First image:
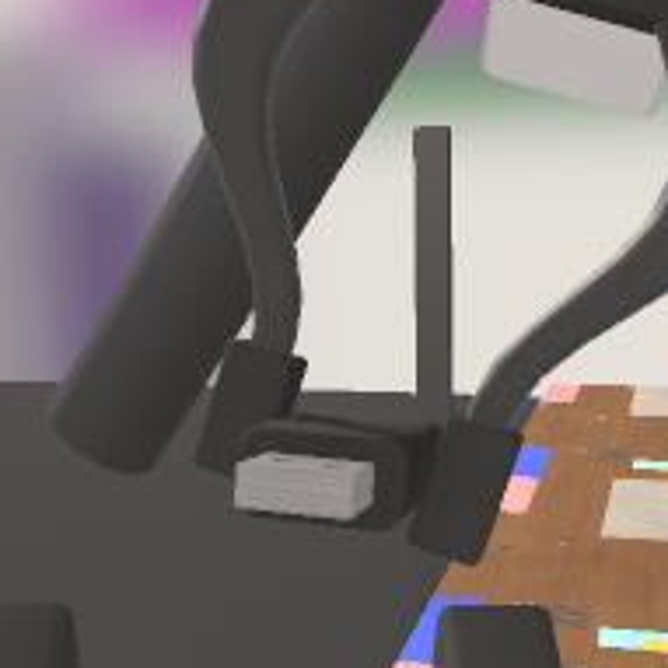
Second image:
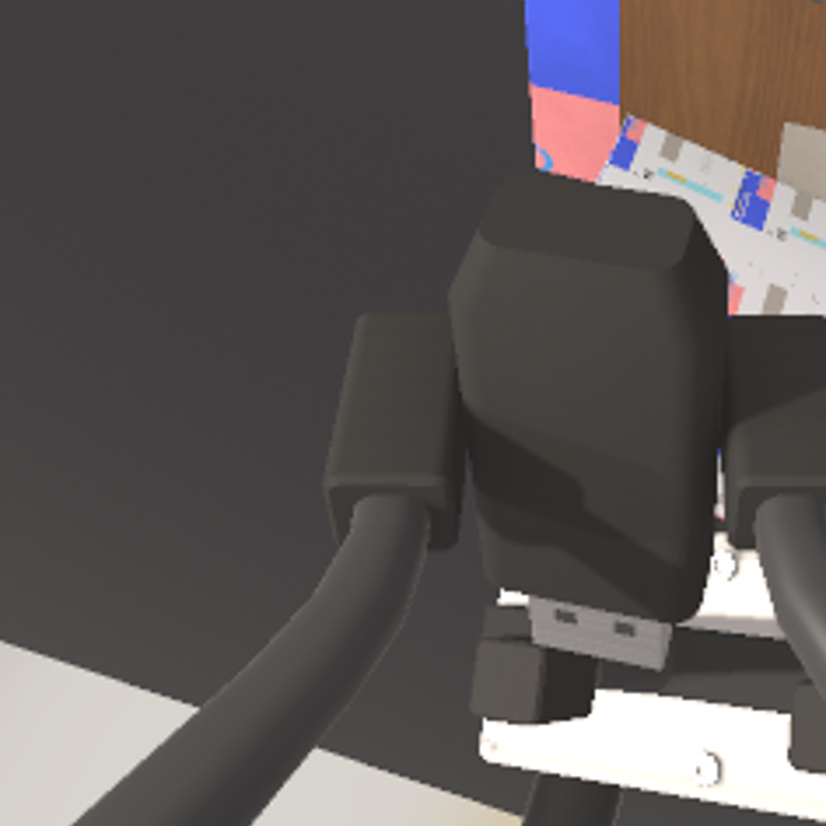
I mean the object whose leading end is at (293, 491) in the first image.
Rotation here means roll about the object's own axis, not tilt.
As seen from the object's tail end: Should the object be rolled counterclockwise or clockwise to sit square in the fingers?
Counterclockwise

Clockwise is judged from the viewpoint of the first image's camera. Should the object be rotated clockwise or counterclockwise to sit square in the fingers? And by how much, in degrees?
Clockwise, 14°
